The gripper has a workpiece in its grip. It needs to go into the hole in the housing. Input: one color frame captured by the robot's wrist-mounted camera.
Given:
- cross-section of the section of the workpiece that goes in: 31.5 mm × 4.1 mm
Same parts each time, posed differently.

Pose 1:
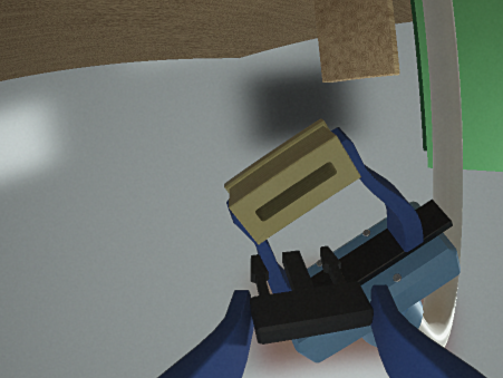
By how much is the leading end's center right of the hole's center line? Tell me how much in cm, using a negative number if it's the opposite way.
-0.97
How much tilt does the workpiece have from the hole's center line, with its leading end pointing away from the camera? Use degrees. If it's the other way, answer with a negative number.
-10
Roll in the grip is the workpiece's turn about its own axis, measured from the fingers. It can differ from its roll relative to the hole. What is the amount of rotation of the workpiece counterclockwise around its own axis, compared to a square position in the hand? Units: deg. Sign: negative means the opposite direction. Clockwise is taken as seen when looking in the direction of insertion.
-4
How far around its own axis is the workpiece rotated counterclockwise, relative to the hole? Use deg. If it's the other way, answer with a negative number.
-32

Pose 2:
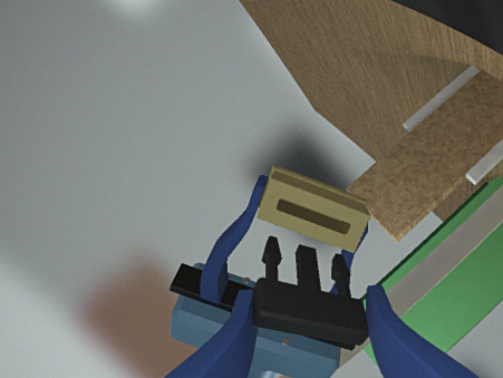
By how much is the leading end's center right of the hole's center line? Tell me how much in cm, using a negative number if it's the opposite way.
-0.38
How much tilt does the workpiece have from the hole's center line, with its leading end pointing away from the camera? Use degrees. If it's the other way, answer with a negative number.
-20
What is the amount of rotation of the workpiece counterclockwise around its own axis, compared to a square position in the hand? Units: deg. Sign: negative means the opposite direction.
-24
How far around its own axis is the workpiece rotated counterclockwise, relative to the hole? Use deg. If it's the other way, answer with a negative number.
0

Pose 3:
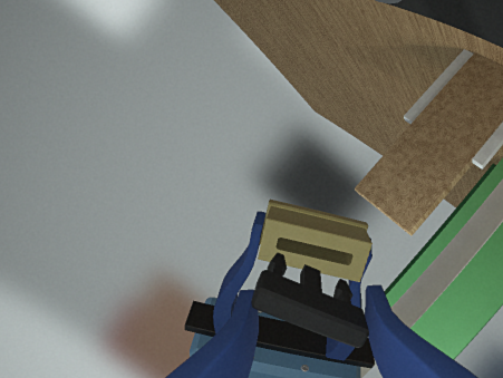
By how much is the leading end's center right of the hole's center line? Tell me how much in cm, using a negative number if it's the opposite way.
-0.22
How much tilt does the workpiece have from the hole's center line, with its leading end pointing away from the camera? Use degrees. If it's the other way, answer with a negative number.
0
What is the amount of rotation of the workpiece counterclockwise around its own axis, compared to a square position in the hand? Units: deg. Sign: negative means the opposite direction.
-26
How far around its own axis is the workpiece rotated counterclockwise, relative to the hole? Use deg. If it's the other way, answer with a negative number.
-11

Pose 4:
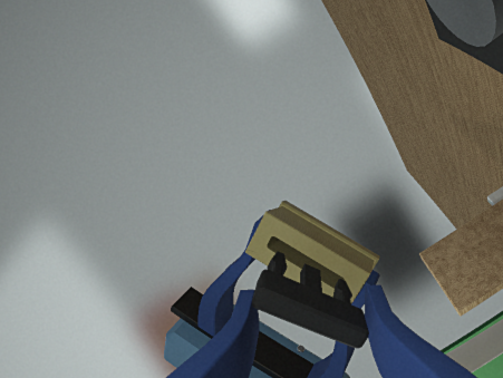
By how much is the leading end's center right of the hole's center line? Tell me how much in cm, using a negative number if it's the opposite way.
0.29
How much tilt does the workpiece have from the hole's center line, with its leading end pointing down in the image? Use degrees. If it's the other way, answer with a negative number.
-8
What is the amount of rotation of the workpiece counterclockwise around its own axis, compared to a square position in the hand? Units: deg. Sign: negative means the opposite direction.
-27
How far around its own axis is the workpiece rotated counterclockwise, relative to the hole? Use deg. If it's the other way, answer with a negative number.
2
